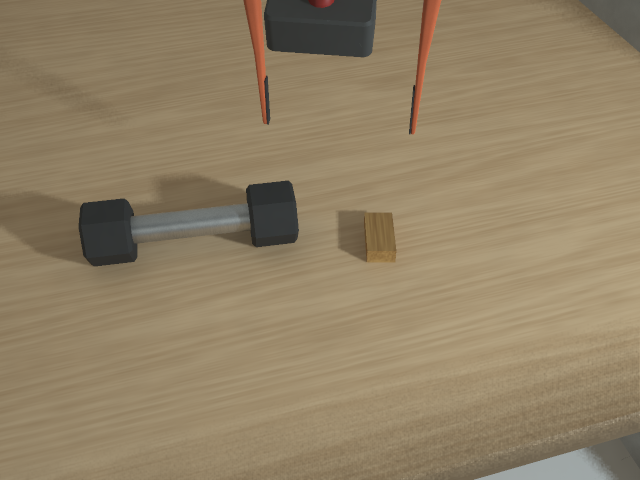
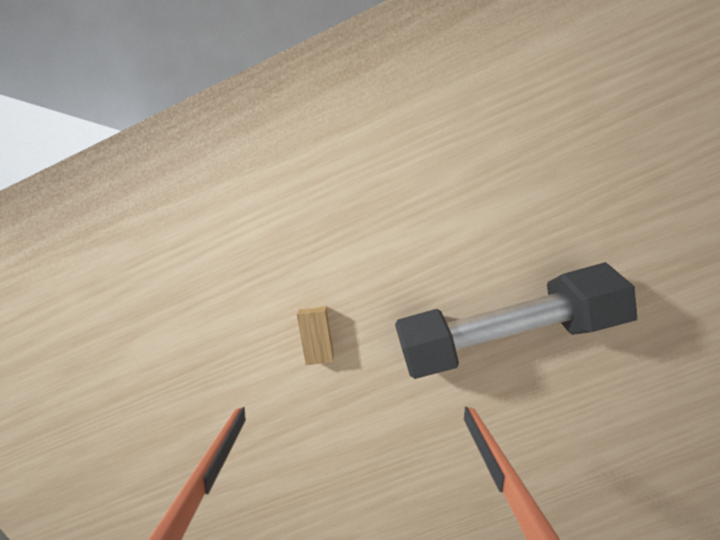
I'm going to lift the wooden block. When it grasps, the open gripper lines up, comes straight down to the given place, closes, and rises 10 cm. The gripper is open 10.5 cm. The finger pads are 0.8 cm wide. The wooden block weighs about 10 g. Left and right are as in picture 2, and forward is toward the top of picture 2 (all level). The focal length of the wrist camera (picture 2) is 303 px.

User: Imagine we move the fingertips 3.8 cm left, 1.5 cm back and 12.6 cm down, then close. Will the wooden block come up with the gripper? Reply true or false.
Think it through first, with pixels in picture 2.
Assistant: Open fingertips: (254, 332) and (371, 332)
Their height above the table: 1.0 cm
Way in: clear.
The fingers overlap it by 0.5 cm from their tips.
Width at the pads: 2.5 cm
Once gripped, the pads press on it about 5° from head-on.
Weight: about 10 g
Center of mass: (316, 335), 0.4 cm horizontally from the middle of where it's gripped
The pads can hold that.
Answer: true
